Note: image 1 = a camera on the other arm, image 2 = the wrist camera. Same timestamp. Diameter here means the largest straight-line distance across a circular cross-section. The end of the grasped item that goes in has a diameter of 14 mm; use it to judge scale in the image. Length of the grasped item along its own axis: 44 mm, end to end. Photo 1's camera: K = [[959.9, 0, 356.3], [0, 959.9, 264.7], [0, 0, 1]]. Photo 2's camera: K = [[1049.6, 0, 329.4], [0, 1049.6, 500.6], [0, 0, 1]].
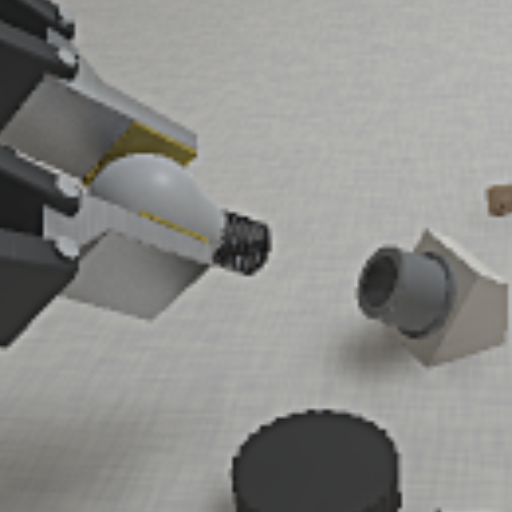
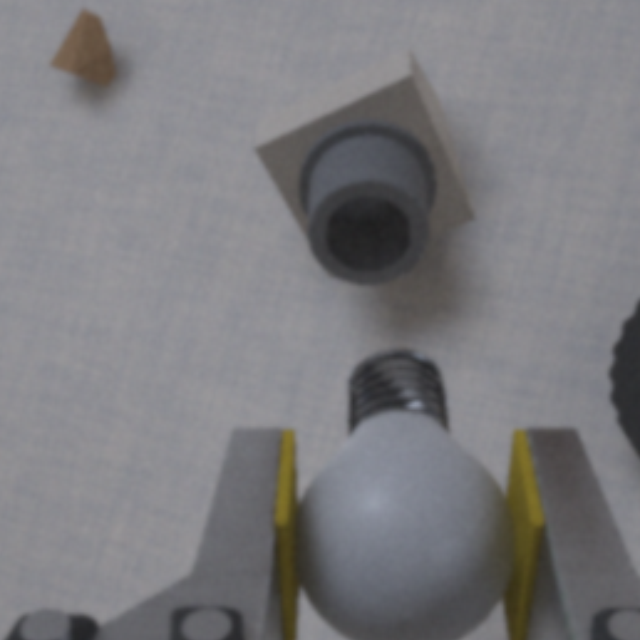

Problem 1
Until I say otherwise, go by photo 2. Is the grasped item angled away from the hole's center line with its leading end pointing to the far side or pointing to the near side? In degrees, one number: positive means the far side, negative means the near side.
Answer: 0

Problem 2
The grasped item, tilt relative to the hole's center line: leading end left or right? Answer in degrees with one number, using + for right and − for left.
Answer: 0

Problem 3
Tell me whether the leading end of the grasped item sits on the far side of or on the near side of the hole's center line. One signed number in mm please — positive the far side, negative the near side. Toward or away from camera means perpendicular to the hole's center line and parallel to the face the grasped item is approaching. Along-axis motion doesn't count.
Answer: -0.3

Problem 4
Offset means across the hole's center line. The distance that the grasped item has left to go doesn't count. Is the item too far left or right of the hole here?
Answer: right

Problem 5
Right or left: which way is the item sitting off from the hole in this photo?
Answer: right

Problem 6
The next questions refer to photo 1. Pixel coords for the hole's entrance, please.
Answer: [379, 281]

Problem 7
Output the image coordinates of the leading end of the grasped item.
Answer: [258, 250]

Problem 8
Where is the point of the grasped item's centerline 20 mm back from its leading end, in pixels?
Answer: [186, 227]

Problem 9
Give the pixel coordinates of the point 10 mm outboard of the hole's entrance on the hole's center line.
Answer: [350, 271]

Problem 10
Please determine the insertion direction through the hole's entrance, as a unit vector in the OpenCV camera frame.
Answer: [0.78, 0.26, 0.56]

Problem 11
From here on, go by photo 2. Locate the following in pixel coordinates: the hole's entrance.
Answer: [368, 235]

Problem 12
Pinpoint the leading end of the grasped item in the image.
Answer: [396, 384]

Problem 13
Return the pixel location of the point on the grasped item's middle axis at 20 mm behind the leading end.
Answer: [400, 482]

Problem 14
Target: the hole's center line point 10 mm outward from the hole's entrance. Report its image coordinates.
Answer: [368, 268]

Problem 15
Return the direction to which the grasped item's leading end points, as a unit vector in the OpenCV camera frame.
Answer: [0.02, -0.71, 0.70]

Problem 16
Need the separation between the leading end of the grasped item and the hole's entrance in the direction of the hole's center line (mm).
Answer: 40.3

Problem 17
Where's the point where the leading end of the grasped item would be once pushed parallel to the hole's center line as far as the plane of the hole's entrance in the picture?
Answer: [390, 232]

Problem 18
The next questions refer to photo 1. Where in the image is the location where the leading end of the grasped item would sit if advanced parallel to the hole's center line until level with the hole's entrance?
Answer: [383, 291]

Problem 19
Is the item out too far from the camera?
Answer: No

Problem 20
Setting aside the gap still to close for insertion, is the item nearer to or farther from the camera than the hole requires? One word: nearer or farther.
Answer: nearer
